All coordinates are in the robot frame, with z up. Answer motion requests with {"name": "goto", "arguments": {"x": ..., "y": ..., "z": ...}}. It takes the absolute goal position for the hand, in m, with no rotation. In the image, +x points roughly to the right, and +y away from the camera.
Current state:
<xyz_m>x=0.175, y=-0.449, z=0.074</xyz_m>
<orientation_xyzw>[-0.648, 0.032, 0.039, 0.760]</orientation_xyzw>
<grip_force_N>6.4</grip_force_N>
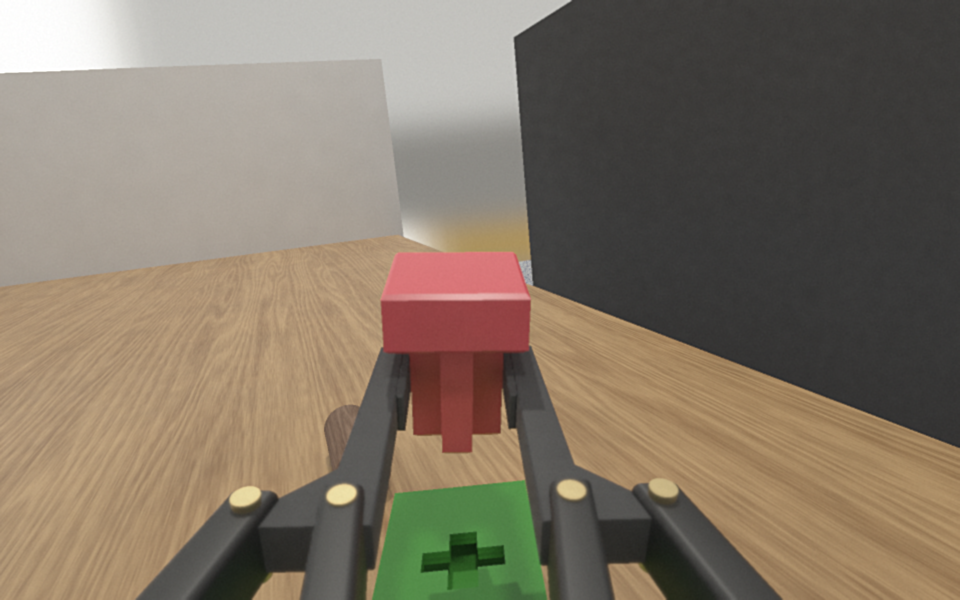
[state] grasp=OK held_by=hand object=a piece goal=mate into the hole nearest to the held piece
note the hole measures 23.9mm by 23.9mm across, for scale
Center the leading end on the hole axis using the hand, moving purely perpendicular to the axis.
{"name": "goto", "arguments": {"x": 0.172, "y": -0.449, "z": 0.074}}
